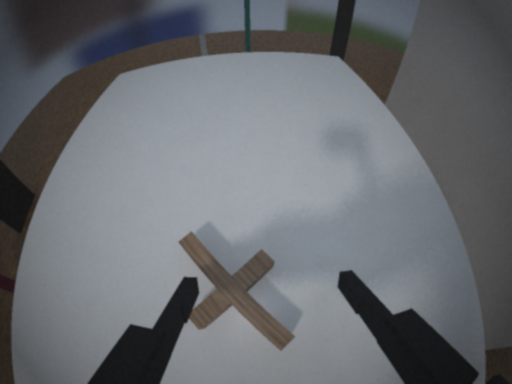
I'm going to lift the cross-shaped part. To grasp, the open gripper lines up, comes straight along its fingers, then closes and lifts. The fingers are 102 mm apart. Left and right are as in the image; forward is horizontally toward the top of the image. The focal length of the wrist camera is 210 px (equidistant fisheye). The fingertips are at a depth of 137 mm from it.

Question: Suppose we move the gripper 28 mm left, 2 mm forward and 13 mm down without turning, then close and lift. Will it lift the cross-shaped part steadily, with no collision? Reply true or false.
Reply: true

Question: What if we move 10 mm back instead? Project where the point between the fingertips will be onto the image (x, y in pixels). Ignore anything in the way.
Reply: (270, 298)

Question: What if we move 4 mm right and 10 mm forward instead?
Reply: (274, 272)
